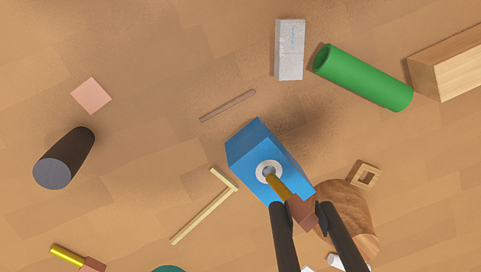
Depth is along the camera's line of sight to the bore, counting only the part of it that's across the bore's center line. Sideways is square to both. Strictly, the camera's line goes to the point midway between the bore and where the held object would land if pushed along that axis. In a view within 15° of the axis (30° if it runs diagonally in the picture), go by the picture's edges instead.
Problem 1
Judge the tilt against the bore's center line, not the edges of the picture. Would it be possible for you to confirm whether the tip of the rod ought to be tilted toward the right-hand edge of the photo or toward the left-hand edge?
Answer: It ought to be tilted toward the right-hand edge.
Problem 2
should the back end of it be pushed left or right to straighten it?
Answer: left
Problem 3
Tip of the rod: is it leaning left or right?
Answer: Left.
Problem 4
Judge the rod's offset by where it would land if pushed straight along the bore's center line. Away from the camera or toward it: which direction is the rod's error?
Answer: Toward the camera.
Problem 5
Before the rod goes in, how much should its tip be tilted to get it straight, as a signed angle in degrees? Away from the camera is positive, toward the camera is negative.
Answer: +8.9°
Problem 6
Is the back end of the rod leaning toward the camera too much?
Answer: No
